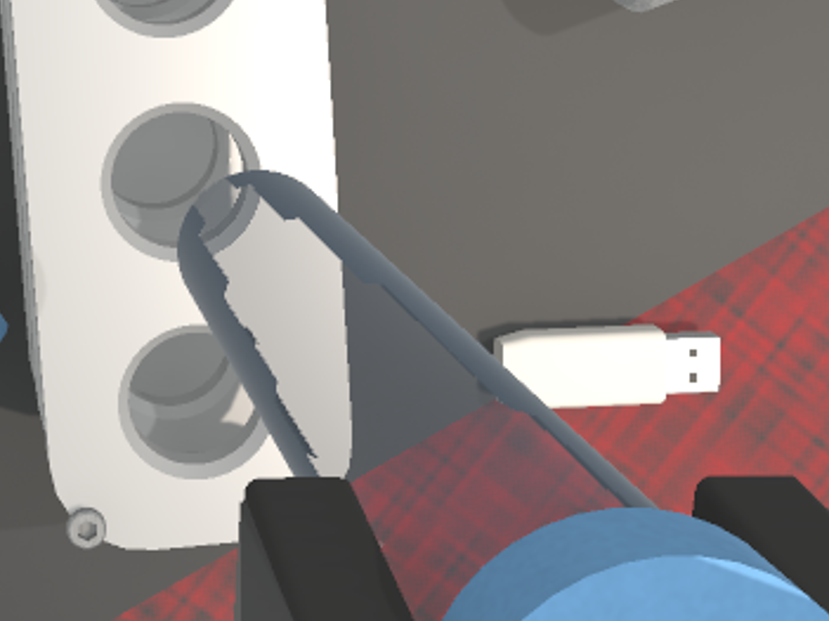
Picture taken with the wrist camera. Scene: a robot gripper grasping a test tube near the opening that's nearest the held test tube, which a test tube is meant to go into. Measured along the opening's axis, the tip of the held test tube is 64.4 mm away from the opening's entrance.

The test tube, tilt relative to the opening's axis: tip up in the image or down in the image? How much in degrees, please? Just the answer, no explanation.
0°
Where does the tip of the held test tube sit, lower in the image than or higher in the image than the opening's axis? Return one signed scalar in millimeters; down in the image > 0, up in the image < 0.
-4.5
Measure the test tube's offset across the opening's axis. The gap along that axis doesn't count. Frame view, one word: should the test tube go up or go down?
down
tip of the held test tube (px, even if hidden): x=256, y=247
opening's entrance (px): x=181, y=182
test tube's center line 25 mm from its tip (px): x=296, y=298
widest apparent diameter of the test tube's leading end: 144 px
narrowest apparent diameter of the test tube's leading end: 139 px
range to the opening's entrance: 28.9 cm
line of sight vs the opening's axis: 14°
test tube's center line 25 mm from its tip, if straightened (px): x=296, y=298
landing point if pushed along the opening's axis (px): x=183, y=156
